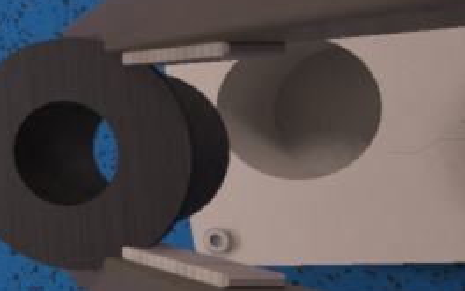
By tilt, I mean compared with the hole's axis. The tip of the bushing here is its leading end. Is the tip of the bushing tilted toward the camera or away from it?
away
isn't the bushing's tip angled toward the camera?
no
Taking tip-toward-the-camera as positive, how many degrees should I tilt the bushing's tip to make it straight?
6 degrees
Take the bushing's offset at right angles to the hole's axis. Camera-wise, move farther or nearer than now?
Nearer
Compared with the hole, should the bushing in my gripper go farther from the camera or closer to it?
It should go closer to the camera.
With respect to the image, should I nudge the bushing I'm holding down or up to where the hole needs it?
up
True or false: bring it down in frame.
False
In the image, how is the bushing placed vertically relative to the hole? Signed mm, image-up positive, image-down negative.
-8.6 mm
